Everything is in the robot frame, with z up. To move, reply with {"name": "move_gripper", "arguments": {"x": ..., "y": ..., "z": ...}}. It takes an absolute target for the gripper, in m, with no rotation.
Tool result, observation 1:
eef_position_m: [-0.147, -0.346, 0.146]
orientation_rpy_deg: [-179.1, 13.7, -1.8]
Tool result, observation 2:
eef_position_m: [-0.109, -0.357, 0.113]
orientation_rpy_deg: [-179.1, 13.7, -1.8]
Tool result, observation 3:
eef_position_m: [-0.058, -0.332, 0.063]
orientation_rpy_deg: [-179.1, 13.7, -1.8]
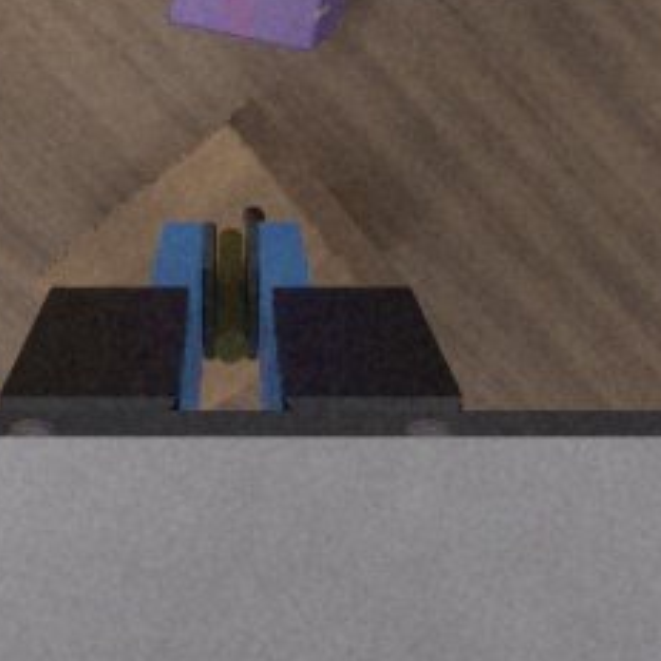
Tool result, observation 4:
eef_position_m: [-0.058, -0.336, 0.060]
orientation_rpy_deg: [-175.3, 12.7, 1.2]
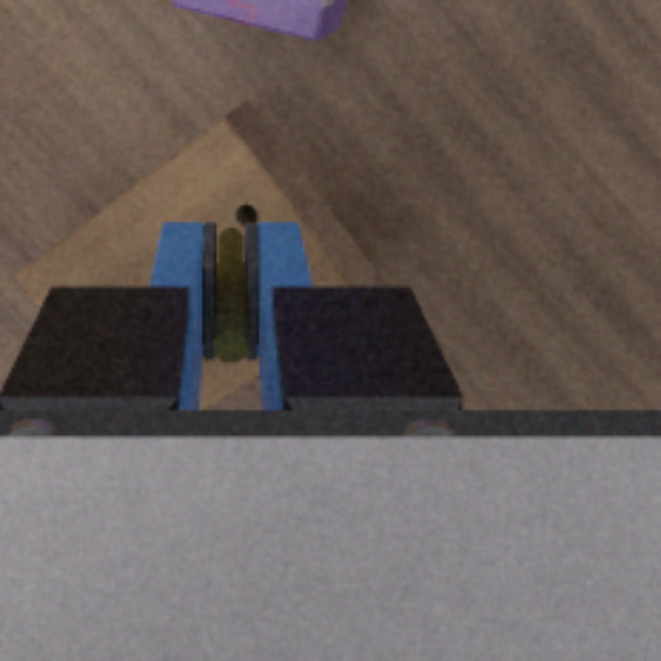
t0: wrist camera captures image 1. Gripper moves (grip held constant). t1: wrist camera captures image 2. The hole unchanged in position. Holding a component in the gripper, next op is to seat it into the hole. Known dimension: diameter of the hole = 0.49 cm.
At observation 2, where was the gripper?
[-0.109, -0.357, 0.113]
